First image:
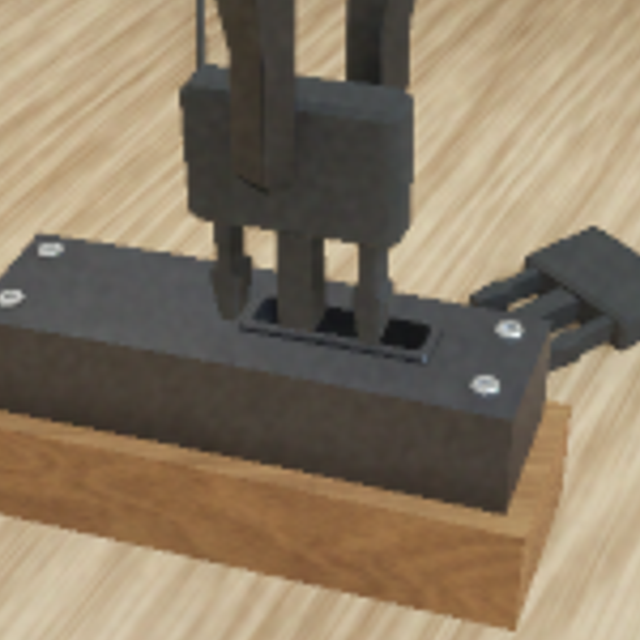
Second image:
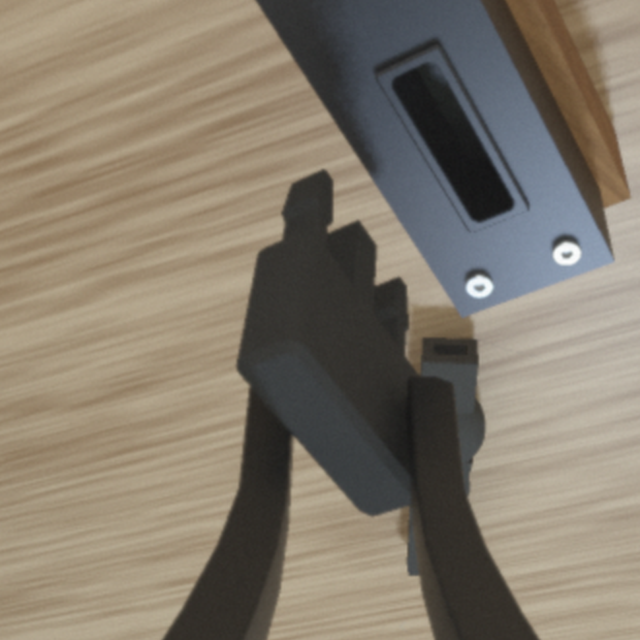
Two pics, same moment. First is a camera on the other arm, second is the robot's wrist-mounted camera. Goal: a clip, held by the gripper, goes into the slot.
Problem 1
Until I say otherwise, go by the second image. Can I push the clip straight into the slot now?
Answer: No. Move the clip 0.0139 m right and 0.0076 m closer to the camera. Then slide it straight in.
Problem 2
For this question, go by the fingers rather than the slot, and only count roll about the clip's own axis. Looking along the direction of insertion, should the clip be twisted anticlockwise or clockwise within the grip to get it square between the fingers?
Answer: clockwise
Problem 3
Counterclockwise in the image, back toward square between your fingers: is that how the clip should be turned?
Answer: No
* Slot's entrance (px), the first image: [341, 322]
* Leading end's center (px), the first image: [302, 321]
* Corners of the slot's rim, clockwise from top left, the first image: [266, 294], [434, 325], [420, 352], [249, 320]
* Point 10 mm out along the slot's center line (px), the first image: [340, 267]
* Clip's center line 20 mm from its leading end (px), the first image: [298, 198]
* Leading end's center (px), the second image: [351, 237]
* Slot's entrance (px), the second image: [455, 146]
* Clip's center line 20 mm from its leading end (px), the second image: [342, 338]
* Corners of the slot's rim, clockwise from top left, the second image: [386, 80], [434, 57], [518, 207], [474, 225]
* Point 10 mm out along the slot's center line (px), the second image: [456, 188]
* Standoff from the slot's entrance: 0.0113 m
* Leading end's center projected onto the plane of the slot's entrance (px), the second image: [355, 189]
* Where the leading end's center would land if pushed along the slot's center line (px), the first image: [305, 384]
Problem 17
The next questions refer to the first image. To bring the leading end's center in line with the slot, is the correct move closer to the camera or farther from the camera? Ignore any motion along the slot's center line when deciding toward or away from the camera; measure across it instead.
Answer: Farther
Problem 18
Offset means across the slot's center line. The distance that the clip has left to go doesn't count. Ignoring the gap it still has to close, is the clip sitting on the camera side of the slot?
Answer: Yes
